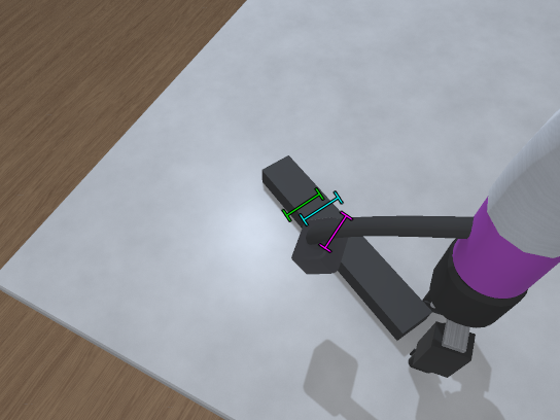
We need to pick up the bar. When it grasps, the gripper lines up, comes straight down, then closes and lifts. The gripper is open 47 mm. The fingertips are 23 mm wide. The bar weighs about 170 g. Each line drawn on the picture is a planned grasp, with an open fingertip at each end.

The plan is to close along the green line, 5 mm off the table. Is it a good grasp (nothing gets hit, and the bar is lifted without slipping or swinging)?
Yes
